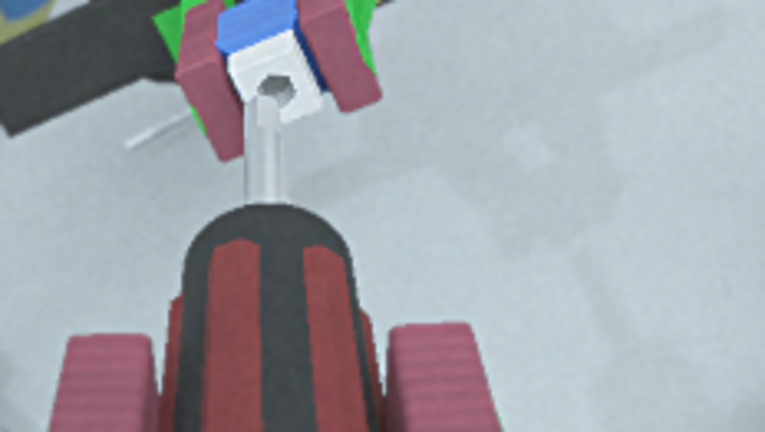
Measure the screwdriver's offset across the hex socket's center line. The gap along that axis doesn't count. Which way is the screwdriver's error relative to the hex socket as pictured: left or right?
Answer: Left
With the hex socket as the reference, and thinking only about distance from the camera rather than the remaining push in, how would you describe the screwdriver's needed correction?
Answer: Further from the camera
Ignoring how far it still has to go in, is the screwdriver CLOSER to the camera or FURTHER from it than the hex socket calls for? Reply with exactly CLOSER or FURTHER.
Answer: CLOSER
